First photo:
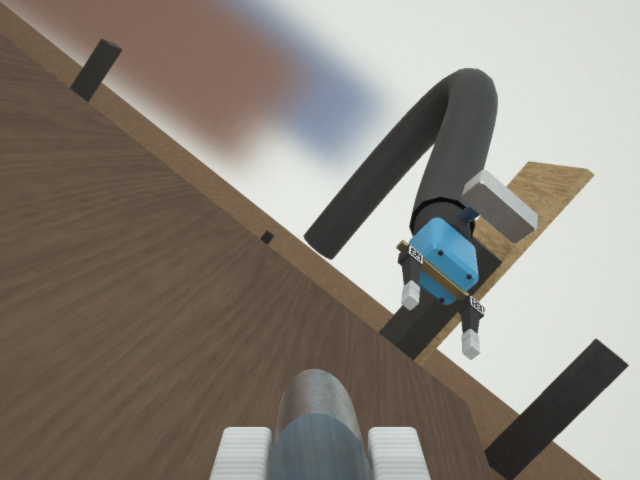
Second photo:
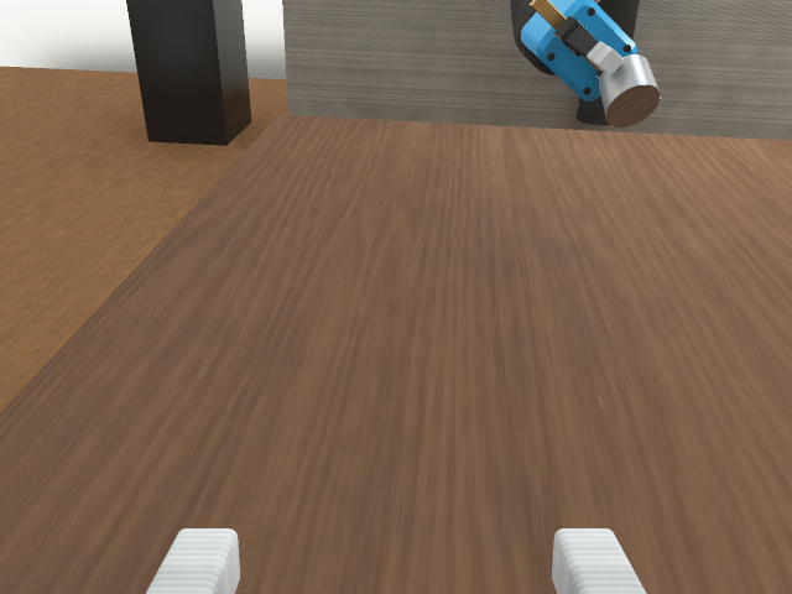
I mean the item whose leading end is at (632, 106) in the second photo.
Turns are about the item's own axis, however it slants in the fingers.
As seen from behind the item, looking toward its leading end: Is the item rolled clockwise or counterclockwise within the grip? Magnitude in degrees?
Counterclockwise, 8°
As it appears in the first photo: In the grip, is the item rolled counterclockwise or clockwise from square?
Counterclockwise
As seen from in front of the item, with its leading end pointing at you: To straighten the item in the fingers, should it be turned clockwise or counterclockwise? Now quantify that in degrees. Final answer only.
Counterclockwise, 8°
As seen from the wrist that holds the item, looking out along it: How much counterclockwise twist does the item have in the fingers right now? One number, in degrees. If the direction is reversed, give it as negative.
8
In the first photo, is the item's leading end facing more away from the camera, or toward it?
Away
